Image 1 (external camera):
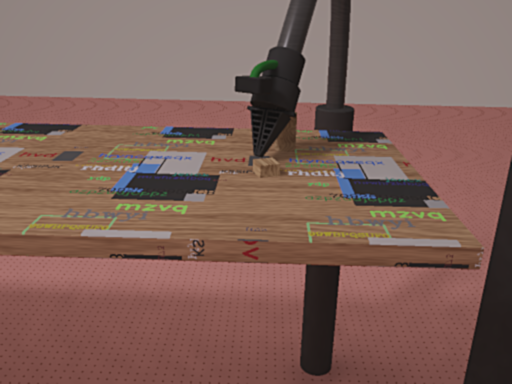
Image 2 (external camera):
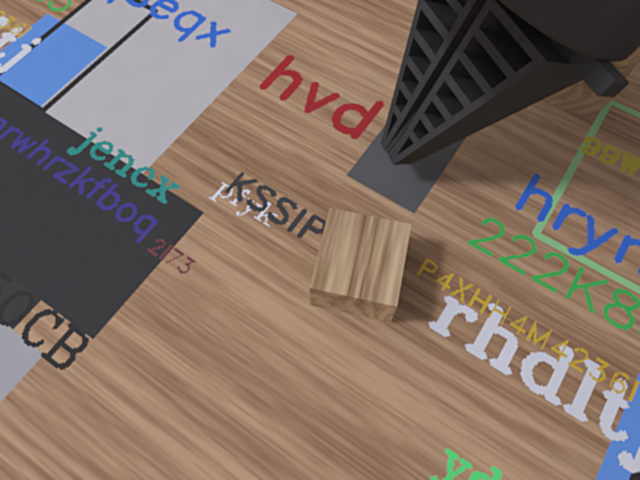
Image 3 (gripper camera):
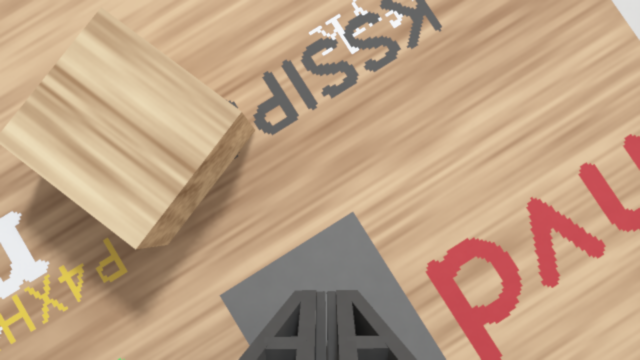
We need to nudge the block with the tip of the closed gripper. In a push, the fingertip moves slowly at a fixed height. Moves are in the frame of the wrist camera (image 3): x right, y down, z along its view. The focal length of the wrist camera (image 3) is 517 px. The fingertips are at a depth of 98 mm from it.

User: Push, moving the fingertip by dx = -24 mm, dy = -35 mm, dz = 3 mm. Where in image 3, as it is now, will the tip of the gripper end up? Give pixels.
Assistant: (200, 129)

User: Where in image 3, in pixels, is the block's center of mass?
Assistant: (136, 134)

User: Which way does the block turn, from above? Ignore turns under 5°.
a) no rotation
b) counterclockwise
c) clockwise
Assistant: b

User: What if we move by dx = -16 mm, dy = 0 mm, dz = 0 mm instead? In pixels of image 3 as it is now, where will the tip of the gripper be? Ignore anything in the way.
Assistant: (240, 312)
